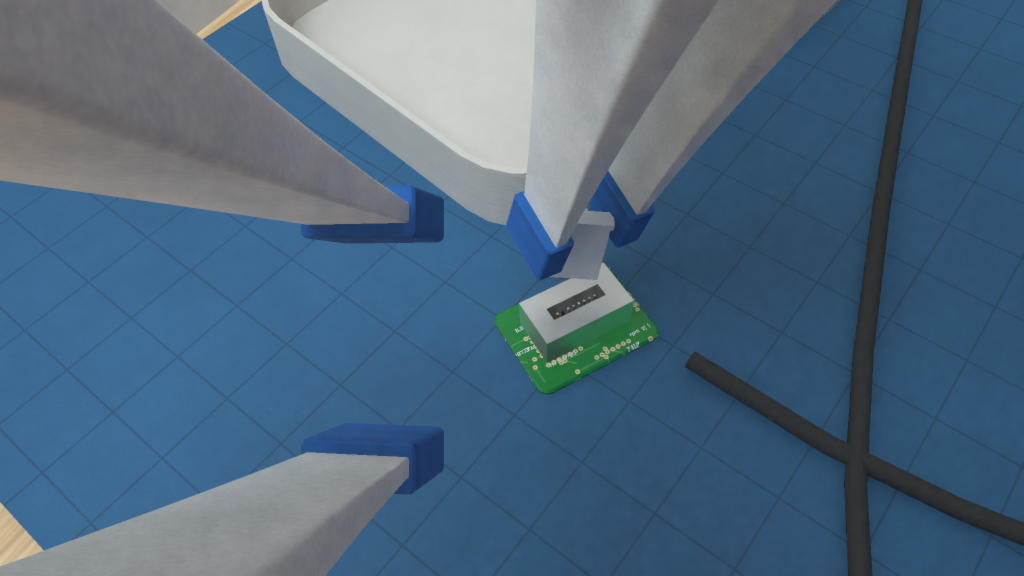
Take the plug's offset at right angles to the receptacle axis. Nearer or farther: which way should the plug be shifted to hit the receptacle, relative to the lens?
Nearer

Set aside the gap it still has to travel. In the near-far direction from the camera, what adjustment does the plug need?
Move it nearer the camera.

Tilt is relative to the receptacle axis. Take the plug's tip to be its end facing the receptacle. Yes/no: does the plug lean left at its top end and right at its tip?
no

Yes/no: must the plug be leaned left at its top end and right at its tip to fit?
yes

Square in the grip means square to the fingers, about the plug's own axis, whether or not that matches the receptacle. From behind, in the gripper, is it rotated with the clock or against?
with

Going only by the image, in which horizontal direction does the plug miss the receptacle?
Leftward

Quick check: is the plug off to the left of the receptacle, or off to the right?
It's off to the left.

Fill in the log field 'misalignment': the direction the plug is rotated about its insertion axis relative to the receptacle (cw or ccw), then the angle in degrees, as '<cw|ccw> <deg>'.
cw 31

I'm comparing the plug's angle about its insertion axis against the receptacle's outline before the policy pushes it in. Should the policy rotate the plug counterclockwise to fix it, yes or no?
Yes.

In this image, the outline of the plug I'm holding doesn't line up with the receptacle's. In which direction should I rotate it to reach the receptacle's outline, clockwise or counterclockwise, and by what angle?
Counterclockwise, 31°.
